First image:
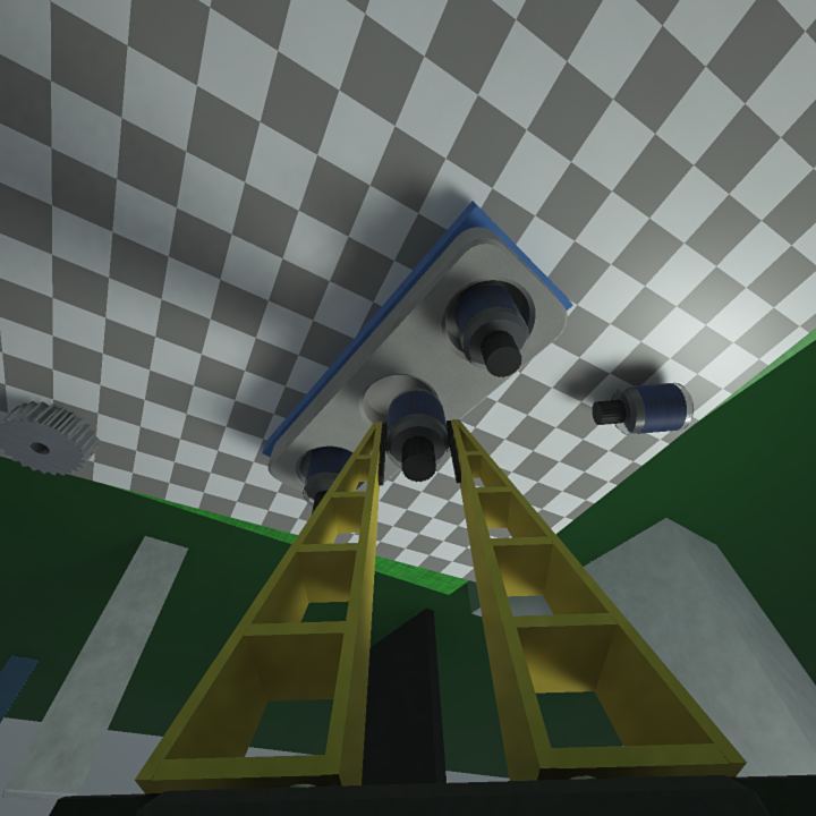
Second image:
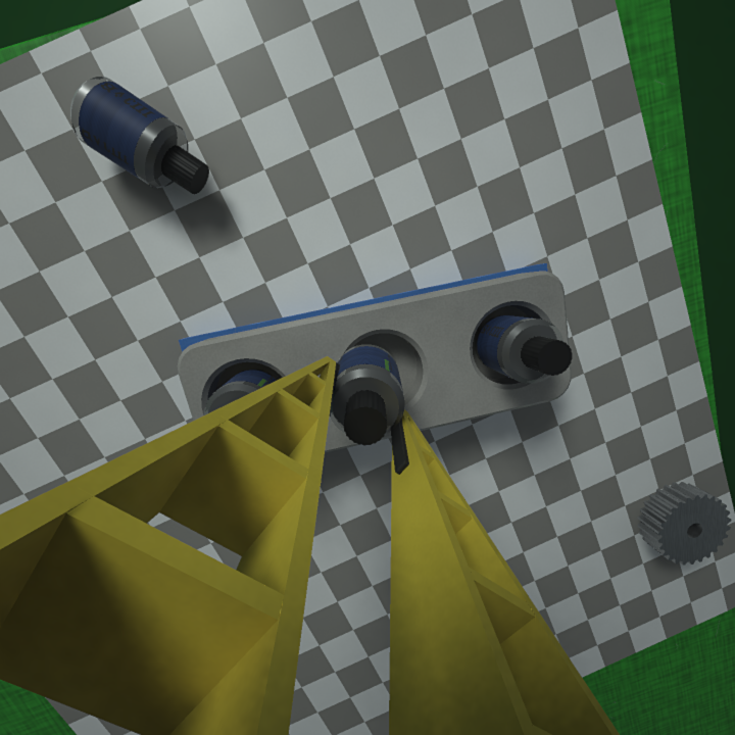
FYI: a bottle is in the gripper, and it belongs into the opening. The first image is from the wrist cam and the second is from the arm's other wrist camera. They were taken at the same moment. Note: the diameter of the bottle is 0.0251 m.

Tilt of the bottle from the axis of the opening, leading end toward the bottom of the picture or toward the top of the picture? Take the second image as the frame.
up

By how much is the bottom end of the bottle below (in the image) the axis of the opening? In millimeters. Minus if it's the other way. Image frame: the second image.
-2.2

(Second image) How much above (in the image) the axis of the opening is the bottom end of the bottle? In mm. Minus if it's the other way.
2.2

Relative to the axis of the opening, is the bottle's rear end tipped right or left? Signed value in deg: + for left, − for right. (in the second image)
6

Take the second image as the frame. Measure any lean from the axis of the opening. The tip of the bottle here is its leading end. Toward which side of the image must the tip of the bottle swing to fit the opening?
Left
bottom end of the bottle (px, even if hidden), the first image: (415, 411)
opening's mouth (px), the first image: (399, 407)
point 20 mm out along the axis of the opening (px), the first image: (399, 436)
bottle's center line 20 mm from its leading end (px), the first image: (417, 434)
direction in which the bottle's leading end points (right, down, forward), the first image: [-0.01, -0.47, 0.88]
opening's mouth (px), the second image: (383, 374)
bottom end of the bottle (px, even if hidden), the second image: (366, 373)
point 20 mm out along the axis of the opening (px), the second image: (391, 386)
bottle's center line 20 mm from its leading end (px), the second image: (366, 393)
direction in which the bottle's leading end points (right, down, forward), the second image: [0.01, -0.34, 0.94]
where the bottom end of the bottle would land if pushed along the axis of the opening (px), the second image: (365, 369)
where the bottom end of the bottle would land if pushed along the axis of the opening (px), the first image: (415, 402)
